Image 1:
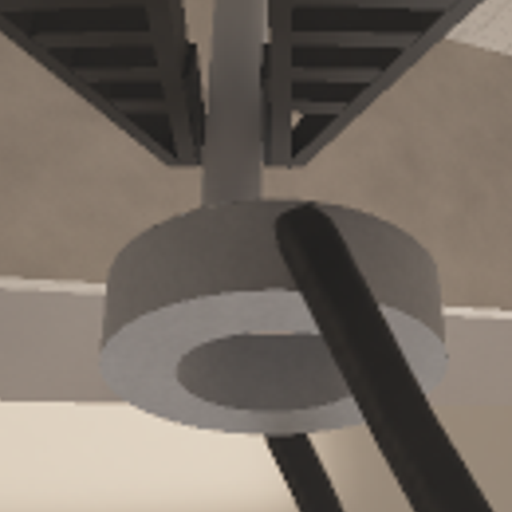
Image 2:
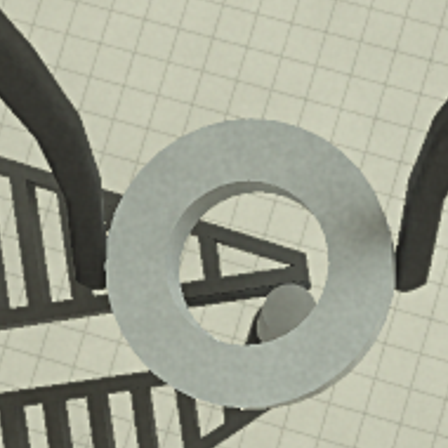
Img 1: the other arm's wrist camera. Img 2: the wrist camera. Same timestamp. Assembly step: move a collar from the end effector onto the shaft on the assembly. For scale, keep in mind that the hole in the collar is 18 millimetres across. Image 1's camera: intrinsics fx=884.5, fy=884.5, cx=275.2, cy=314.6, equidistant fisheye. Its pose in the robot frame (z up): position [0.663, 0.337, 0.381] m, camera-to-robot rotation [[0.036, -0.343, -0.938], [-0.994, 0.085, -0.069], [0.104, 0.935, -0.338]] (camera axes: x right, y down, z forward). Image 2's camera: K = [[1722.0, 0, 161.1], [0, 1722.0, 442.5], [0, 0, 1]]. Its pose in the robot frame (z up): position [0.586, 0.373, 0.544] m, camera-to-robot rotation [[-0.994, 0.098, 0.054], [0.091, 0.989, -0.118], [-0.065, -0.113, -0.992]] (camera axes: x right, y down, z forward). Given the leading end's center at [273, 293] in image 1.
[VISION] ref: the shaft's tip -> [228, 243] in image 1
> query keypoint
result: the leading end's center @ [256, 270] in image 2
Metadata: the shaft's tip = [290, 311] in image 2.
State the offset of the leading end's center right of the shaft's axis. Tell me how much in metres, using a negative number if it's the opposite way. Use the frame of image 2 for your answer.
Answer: -0.0041
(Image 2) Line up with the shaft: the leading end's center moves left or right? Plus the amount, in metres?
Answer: Right, 0.0041 m
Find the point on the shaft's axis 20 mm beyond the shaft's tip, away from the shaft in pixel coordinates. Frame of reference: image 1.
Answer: [220, 437]
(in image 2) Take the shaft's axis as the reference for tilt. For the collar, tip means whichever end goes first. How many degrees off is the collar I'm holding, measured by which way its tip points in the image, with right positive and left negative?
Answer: 9°
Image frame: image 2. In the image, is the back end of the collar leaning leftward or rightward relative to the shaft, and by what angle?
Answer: Leftward, 9°
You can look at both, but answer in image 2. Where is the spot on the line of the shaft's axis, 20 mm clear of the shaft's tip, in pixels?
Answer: [297, 298]
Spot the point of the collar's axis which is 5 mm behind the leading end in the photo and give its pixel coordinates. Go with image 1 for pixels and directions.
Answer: [273, 340]
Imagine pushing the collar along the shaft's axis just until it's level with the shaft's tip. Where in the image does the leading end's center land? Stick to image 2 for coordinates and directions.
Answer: [255, 276]
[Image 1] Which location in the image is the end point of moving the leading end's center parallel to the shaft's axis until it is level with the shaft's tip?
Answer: [274, 230]
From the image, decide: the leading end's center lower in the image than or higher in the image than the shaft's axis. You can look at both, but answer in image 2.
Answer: Higher
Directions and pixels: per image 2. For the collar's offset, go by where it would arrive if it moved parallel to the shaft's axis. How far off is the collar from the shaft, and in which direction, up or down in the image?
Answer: 4.2 mm up
